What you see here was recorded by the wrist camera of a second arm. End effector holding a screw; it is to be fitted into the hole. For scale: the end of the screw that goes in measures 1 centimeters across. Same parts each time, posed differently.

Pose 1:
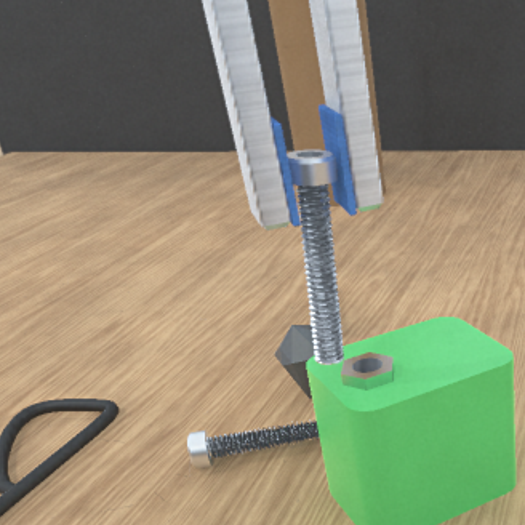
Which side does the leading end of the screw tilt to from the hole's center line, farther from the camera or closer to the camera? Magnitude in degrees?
Closer, 1°
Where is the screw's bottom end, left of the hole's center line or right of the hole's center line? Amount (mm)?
Left, 12 mm
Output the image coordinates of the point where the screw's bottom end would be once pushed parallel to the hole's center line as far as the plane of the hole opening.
(331, 371)

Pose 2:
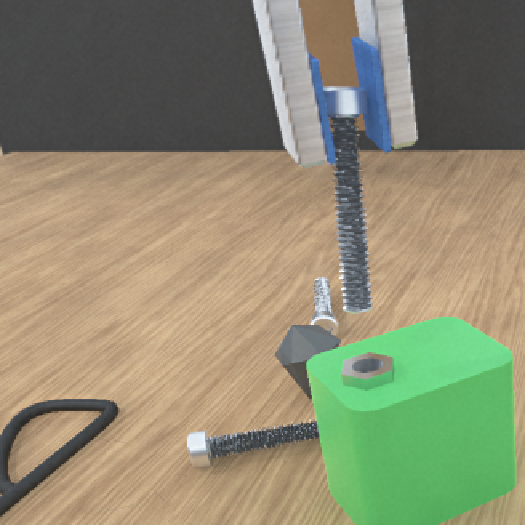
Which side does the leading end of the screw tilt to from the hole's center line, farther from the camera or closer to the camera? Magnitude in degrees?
Closer, 11°
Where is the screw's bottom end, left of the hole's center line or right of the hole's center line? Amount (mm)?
Left, 1 mm
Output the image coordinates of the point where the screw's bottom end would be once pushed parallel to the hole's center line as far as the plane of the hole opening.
(365, 367)

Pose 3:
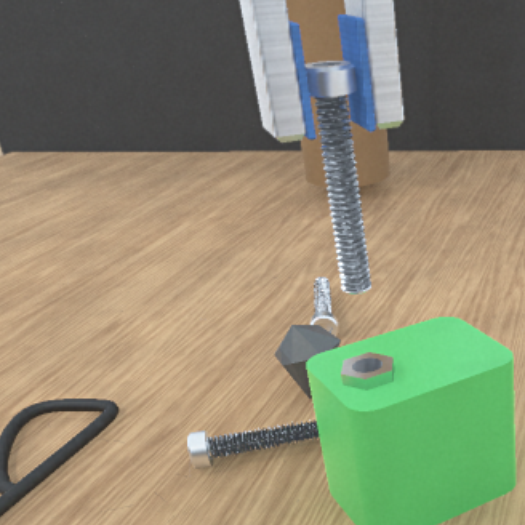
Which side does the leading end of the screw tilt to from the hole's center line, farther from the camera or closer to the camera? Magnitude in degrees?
0°
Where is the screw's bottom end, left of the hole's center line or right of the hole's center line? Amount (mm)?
0 mm
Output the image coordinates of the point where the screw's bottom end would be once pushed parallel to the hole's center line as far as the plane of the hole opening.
(367, 365)

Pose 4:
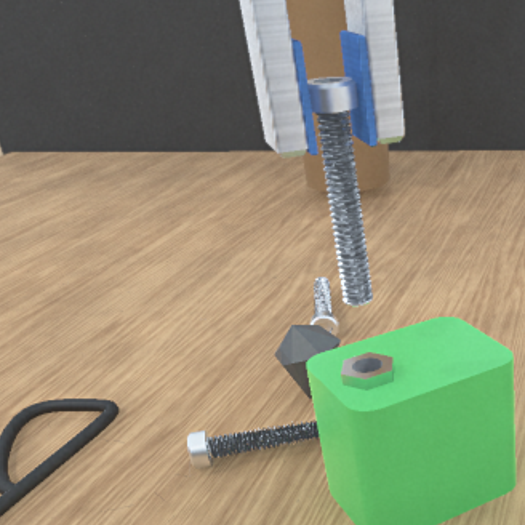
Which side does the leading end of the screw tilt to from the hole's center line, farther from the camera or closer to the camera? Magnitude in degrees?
0°
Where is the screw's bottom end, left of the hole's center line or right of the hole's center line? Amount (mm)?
0 mm
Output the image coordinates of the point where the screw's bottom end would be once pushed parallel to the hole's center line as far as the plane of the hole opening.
(367, 365)

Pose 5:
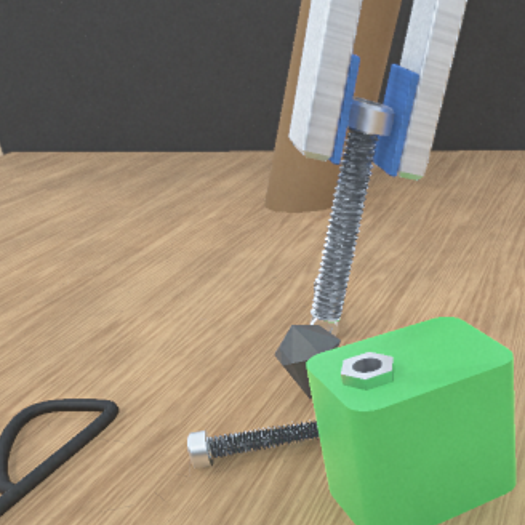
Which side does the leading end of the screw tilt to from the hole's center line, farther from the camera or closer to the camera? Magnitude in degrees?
Closer, 3°
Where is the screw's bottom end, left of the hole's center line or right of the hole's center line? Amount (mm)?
Left, 11 mm
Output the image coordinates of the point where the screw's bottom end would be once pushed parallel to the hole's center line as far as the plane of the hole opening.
(334, 374)
